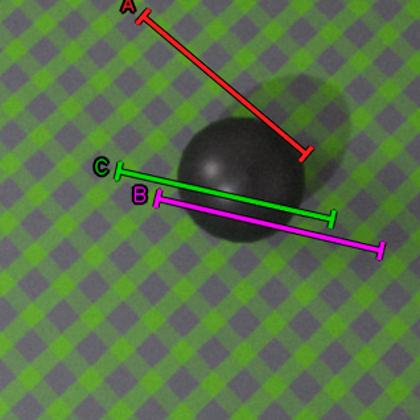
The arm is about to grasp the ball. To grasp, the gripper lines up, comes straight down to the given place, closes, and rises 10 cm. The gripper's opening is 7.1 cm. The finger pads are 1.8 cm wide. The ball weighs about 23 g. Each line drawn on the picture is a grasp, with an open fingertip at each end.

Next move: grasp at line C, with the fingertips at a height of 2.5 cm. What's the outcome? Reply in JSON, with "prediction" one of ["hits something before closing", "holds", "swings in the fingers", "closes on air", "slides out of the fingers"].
{"prediction": "holds"}
